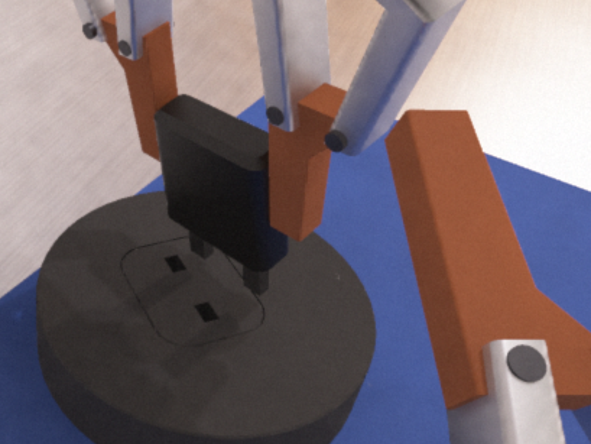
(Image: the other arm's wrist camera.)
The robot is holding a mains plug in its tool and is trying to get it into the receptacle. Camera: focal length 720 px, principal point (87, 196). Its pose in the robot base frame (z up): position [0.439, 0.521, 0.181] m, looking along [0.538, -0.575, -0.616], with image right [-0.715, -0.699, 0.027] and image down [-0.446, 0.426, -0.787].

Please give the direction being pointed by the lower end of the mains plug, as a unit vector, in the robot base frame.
[-0.10, -0.19, -0.98]
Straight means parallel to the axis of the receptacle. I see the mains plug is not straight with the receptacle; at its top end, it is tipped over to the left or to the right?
It is tipped to the left.
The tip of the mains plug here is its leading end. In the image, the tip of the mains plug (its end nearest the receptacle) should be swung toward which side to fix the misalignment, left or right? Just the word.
left
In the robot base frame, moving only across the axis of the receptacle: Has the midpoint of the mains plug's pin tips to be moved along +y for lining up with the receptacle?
yes
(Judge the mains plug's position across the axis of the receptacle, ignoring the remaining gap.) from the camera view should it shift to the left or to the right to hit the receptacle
to the left
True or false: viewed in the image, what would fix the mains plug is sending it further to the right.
False
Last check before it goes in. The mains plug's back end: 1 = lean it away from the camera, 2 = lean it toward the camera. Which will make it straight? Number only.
1
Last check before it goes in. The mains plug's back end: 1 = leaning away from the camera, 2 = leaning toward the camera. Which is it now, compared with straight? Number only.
2
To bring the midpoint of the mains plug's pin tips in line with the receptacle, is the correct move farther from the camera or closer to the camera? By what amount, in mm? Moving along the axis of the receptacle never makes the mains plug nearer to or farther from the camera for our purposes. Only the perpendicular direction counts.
closer, 6.0 mm
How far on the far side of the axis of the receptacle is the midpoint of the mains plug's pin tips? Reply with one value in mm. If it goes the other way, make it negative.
6.0
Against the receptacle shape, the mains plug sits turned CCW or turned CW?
CCW
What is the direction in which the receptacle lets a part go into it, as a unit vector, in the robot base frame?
[0.00, 0.00, -1.00]
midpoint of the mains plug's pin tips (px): (228, 269)
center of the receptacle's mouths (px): (190, 286)
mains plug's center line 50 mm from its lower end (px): (219, 144)
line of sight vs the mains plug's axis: 41 degrees
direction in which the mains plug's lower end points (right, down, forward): [0.18, 0.73, 0.66]
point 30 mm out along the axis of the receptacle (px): (202, 211)
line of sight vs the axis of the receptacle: 46 degrees
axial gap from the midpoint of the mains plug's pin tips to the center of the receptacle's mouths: 4.7 mm
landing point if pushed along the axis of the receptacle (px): (226, 280)
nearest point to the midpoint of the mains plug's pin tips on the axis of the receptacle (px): (192, 276)
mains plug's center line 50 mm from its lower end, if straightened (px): (256, 133)
